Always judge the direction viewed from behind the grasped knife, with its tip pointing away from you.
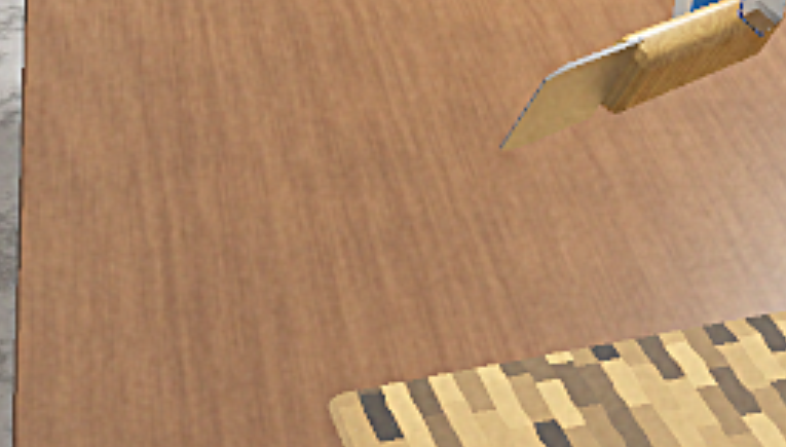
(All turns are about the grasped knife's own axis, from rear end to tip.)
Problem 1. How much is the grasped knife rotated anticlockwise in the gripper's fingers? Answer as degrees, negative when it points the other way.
-20

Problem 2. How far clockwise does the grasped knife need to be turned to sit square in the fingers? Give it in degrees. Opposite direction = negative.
-20
